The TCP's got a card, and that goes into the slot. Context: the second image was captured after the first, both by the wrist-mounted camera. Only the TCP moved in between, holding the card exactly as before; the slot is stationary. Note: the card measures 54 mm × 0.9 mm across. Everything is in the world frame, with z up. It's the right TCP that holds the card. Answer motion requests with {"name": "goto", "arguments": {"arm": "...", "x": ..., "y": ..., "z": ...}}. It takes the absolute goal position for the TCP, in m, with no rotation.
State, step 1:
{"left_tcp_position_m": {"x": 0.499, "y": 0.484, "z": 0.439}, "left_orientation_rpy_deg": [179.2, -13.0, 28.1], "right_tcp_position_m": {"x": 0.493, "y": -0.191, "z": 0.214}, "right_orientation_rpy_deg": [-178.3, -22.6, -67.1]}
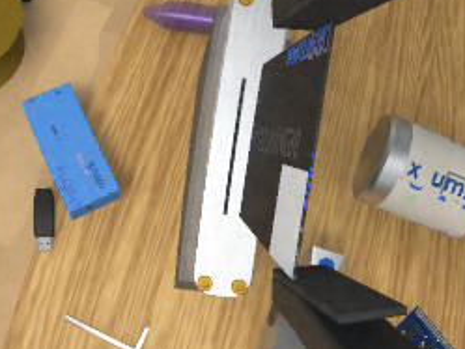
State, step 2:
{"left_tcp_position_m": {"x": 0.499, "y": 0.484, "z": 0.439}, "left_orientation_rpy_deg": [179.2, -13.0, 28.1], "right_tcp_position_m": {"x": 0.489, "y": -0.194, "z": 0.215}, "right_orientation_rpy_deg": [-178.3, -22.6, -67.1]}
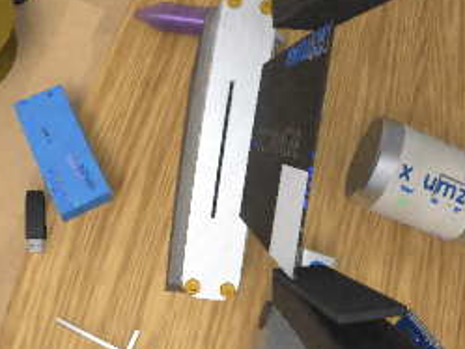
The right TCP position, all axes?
{"x": 0.489, "y": -0.194, "z": 0.215}
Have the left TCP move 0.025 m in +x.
{"name": "goto", "arguments": {"arm": "left", "x": 0.524, "y": 0.484, "z": 0.439}}
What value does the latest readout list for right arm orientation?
[-178.3, -22.6, -67.1]
